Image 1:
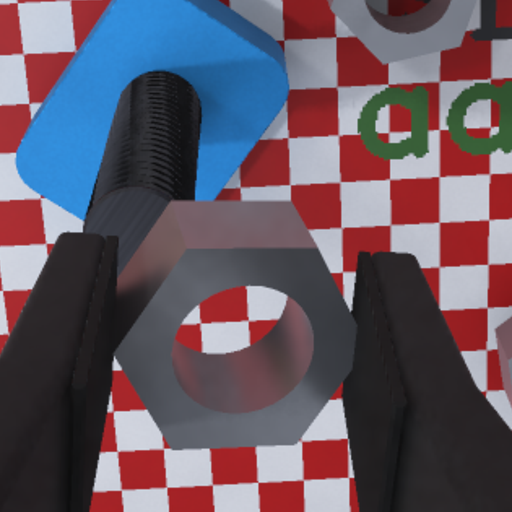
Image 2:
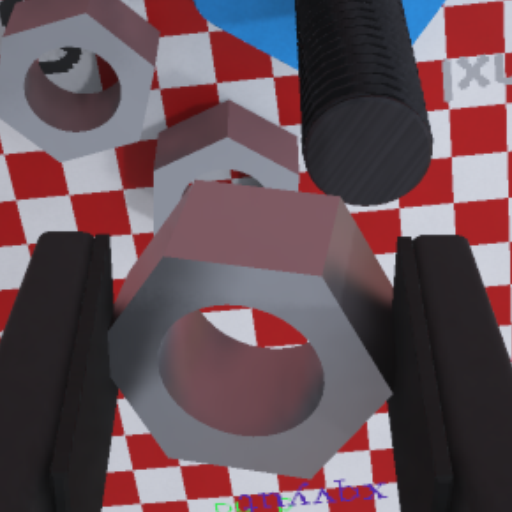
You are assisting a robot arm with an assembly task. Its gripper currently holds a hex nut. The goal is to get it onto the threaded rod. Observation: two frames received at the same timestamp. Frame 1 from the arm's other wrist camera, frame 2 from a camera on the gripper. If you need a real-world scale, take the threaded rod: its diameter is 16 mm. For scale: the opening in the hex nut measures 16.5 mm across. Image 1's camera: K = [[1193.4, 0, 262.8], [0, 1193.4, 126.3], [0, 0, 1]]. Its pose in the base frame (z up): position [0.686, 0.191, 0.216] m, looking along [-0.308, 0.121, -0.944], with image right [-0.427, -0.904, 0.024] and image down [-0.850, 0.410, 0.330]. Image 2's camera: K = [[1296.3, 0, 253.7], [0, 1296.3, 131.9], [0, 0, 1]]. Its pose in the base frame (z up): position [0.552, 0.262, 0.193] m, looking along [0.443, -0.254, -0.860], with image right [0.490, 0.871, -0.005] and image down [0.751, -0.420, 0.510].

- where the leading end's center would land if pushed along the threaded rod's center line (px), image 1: (224, 223)
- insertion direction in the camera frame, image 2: [0.00, -0.51, 0.86]
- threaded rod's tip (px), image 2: (368, 154)
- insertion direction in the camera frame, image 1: [-0.02, -0.33, 0.94]
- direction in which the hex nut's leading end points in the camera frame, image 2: [0.18, -0.50, 0.84]
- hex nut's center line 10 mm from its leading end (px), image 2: (247, 348)
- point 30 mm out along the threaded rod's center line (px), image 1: (116, 344)

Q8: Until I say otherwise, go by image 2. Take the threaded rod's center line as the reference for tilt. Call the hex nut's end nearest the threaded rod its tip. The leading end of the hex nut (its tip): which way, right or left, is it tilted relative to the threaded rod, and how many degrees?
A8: Right, 10°

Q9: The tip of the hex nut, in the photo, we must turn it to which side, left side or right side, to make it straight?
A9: left
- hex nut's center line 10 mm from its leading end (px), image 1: (237, 335)
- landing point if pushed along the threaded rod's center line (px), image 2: (264, 175)

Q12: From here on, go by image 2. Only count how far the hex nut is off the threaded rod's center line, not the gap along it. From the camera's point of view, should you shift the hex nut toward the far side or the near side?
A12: The near side

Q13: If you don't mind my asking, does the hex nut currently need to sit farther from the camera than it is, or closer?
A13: closer
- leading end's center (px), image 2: (265, 287)
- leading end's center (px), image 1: (223, 295)
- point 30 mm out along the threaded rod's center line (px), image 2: (389, 313)

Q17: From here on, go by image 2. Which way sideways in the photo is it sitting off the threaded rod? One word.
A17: left

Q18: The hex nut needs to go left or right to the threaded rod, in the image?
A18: Right
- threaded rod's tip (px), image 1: (136, 238)
